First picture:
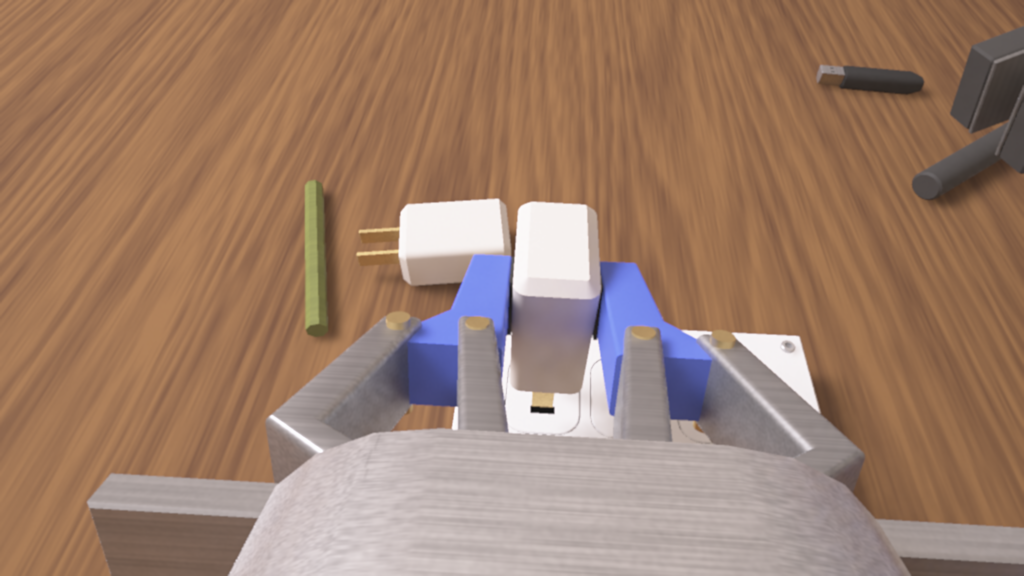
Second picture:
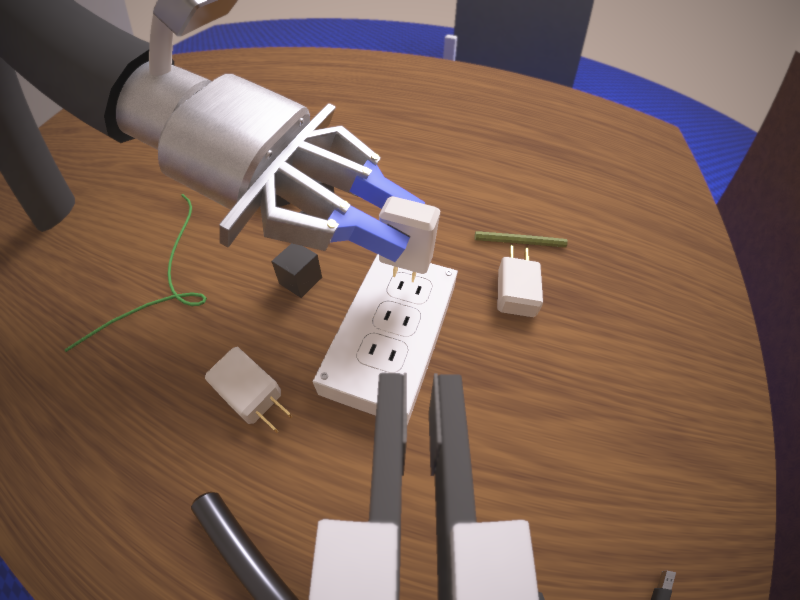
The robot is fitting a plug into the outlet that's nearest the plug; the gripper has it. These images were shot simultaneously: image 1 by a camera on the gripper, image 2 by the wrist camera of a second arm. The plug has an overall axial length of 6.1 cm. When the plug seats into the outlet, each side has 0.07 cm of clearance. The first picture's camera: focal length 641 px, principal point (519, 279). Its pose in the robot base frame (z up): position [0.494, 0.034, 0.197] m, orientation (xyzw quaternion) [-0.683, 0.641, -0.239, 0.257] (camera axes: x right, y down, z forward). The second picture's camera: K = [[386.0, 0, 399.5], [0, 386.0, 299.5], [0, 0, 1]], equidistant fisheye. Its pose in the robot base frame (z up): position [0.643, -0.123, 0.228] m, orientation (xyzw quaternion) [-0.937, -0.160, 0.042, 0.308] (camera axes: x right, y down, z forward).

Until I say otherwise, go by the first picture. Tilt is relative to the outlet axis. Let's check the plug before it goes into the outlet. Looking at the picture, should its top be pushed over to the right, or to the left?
Left
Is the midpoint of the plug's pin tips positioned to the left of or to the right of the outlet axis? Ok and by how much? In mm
left, 0.3 mm
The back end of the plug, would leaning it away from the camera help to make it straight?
No
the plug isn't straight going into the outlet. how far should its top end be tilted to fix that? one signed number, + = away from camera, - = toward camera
-2.1°
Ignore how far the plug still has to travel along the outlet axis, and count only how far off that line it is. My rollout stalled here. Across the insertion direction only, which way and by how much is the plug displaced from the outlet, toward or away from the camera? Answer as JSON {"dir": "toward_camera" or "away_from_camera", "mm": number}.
{"dir": "toward_camera", "mm": 4.1}
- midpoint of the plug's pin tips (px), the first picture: (542, 386)
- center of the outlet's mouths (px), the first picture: (543, 391)
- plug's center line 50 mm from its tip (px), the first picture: (554, 271)
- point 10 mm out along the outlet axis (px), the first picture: (544, 374)
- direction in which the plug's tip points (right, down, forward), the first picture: [-0.03, 0.68, 0.73]
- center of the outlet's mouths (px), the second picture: (409, 287)
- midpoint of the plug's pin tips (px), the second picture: (404, 276)
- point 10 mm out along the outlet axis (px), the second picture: (410, 278)
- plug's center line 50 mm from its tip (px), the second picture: (409, 223)
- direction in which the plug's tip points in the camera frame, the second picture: [-0.04, 0.55, 0.83]
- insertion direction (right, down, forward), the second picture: [-0.02, 0.59, 0.81]
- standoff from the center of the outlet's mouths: 9.8 mm
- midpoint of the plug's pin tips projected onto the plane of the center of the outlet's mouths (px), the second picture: (404, 285)
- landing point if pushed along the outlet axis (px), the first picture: (541, 403)
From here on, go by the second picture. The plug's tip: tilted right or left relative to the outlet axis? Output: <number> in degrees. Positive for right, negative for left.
-1.5
